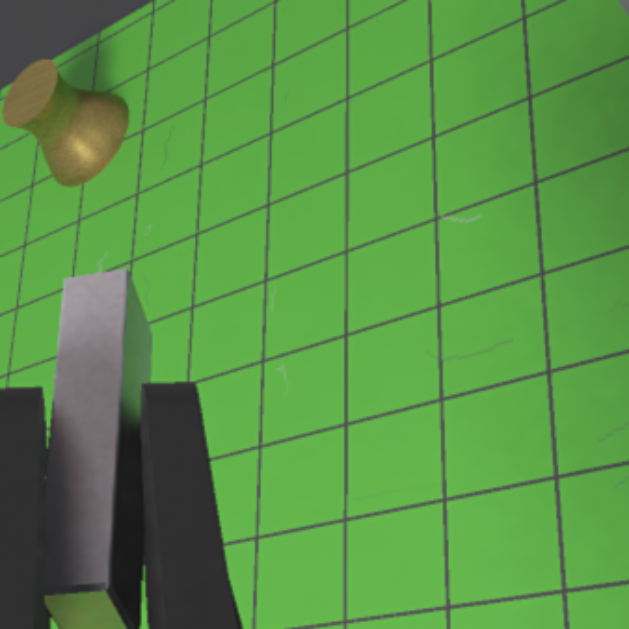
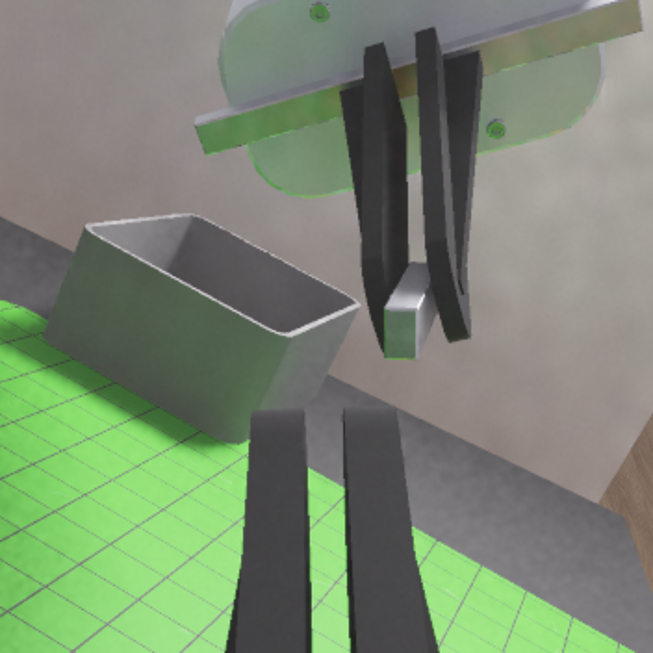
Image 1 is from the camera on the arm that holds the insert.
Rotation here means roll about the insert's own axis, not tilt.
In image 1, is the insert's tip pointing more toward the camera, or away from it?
away
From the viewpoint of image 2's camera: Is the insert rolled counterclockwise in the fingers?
no
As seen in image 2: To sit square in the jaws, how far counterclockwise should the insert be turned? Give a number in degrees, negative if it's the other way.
15
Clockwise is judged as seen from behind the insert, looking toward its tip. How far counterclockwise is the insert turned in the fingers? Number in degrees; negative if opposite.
15
